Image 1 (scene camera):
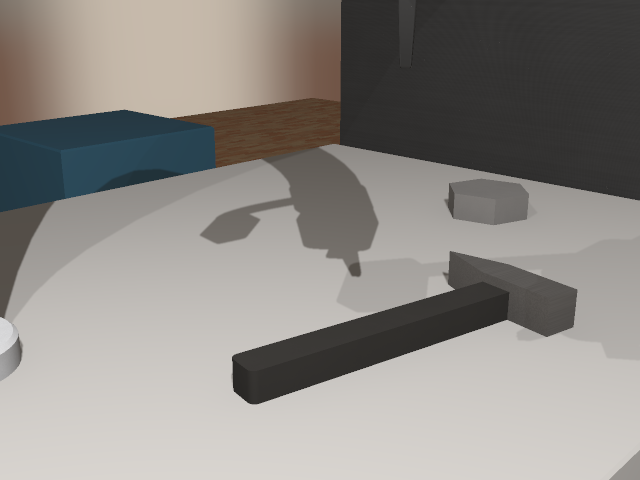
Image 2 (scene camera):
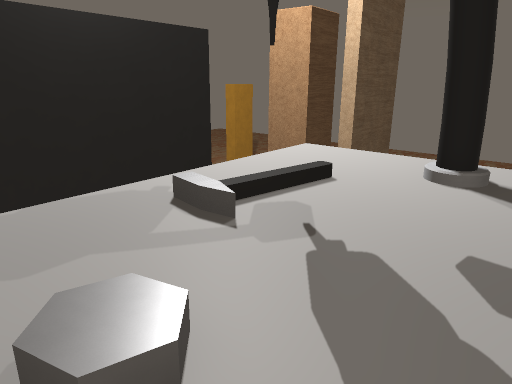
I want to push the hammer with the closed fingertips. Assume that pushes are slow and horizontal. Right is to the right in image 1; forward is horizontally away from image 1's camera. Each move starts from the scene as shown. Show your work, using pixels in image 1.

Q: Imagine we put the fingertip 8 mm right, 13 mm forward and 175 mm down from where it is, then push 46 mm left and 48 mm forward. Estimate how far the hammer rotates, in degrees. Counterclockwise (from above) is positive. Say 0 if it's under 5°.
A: Center of mass: [499, 297]
Path: [406, 353] to [331, 322]
Looking along the push, its line passes 124 mm left of the center of mass.
Pushing on the left turns it clockwise.
Answer: -18

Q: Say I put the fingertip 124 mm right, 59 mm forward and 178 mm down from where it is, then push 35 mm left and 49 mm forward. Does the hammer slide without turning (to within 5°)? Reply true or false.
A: Center of mass: [499, 297]
Path: [571, 327] to [503, 299]
Looking along the push, its line passes 1 mm right of the center of mass.
That leaves almost no lever to turn it.
Answer: true

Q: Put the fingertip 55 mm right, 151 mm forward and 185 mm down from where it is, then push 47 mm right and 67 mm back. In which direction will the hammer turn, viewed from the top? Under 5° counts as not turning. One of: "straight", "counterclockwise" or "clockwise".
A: Center of mass: [499, 297]
Path: [447, 286] to [529, 321]
Looking along the push, its line passes 2 mm right of the center of mass.
The fingertip meets that side 74° from head-on, so it slides along it, and the force ends up right of the center of mass.
That turns it counterclockwise.
Answer: counterclockwise
